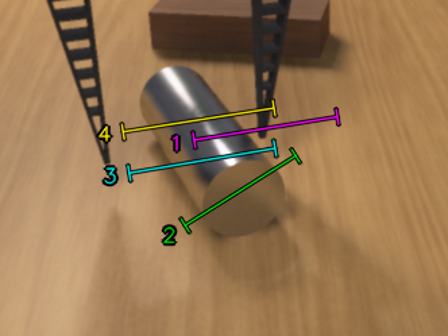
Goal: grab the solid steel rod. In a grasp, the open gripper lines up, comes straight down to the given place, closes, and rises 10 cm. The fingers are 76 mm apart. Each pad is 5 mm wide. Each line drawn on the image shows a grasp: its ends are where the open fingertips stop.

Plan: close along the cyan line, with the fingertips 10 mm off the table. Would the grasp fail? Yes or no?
No
